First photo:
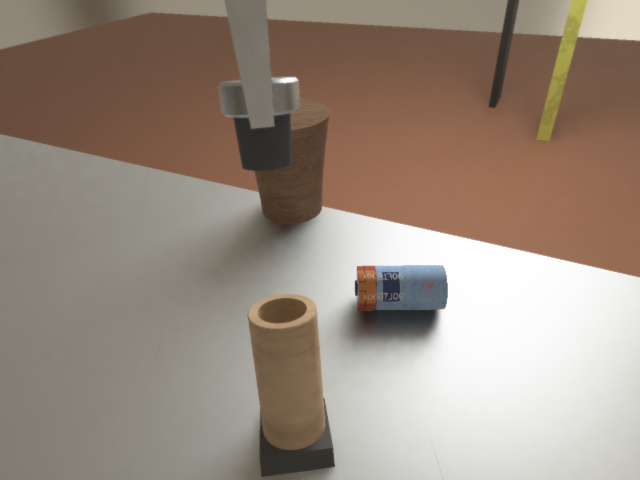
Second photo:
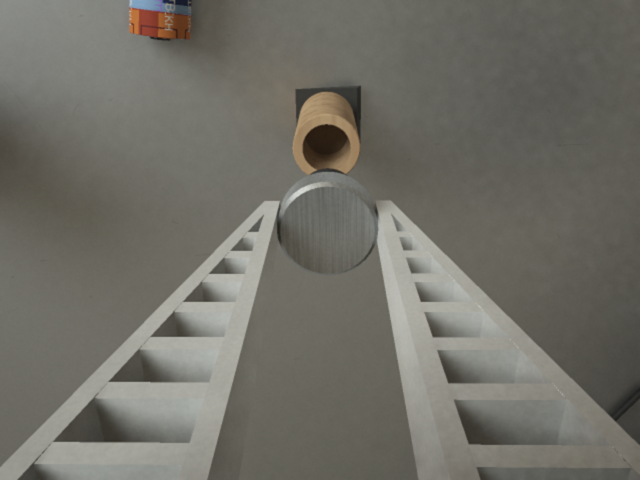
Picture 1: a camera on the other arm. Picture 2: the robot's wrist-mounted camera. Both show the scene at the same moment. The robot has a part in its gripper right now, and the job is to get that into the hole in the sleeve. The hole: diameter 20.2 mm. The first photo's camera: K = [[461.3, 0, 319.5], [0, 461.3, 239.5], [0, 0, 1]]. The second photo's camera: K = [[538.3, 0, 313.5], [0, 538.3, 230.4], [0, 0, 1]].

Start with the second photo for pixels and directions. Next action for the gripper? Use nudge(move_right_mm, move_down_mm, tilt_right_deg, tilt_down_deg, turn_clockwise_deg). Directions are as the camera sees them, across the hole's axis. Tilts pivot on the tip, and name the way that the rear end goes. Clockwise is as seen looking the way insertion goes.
nudge(-0.4, 0.0, 0, 0, 0)
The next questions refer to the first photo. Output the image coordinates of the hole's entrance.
x=282, y=310
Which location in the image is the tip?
x=267, y=165
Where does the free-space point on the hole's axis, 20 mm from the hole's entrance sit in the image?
x=277, y=265
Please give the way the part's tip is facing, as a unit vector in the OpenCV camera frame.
[0.06, 0.93, 0.36]
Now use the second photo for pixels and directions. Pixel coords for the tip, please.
x=327, y=195
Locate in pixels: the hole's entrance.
x=326, y=148
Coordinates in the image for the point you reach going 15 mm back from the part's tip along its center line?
x=327, y=212
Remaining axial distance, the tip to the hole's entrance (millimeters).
59.7 mm
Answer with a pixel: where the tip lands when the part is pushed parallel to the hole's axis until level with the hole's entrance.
x=327, y=148
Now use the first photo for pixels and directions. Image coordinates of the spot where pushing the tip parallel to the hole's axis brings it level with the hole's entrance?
x=282, y=310
